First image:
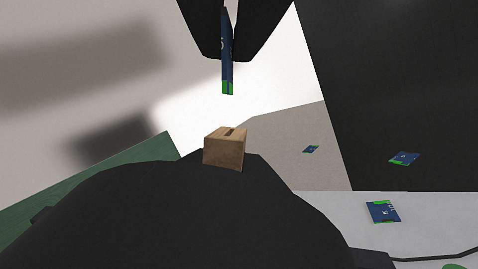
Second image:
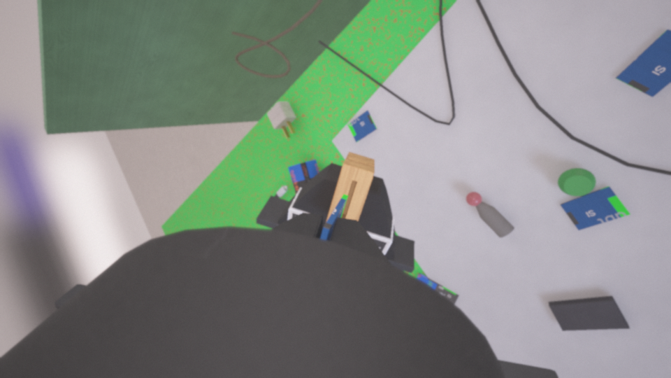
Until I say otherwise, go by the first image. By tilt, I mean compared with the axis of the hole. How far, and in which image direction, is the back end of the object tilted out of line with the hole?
5.1° to the left

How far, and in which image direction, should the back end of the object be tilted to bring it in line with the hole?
5.1° to the right

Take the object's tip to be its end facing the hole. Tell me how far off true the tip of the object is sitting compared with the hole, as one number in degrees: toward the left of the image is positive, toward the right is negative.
-5.1°

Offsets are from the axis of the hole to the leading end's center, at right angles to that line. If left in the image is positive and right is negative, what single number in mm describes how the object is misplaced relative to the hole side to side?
+2.2 mm

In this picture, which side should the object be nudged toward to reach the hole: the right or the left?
It should be nudged toward the right.

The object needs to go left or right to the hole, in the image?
Right

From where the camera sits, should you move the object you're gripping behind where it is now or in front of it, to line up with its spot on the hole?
Behind

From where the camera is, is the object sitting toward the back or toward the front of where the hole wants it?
front
